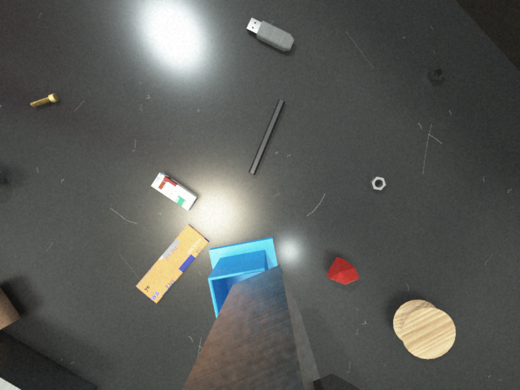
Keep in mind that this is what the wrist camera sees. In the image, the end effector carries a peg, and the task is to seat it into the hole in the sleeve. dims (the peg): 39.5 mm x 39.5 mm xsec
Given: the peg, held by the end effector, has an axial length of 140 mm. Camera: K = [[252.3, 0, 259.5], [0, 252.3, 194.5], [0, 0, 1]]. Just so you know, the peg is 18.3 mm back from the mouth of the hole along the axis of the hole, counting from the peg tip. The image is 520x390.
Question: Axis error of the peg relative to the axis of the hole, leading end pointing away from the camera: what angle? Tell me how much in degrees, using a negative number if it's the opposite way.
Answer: 6

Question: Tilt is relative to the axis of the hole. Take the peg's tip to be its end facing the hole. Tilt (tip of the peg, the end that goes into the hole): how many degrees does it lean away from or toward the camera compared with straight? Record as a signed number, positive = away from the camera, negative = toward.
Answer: 6°

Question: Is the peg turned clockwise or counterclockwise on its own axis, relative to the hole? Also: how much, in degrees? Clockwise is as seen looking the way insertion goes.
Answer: Counterclockwise, 12°

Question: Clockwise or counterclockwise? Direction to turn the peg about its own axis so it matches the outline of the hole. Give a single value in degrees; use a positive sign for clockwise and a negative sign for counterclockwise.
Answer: 12

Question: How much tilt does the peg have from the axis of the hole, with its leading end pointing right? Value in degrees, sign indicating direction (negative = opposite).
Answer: 1

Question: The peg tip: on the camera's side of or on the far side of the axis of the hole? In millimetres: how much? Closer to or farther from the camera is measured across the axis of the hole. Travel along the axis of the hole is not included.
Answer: Camera's side, 13.7 mm

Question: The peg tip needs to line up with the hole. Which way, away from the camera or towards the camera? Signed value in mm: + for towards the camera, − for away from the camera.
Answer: -13.7
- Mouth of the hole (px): (241, 301)
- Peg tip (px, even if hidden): (266, 298)
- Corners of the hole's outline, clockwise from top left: (211, 280), (262, 271), (271, 321), (221, 330)
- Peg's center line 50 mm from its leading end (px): (265, 329)
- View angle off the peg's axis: 19°
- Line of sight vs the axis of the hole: 27°
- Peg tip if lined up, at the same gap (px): (239, 312)
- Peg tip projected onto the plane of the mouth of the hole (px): (266, 288)
